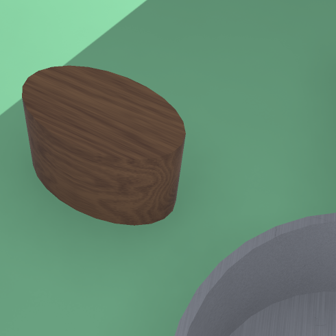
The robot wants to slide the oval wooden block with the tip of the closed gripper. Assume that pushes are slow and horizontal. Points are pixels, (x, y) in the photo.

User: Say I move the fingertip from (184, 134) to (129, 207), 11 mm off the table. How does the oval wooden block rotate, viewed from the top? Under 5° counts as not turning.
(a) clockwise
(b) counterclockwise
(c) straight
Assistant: a

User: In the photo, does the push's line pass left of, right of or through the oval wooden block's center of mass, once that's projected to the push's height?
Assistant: Right of it

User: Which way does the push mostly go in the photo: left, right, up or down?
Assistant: down
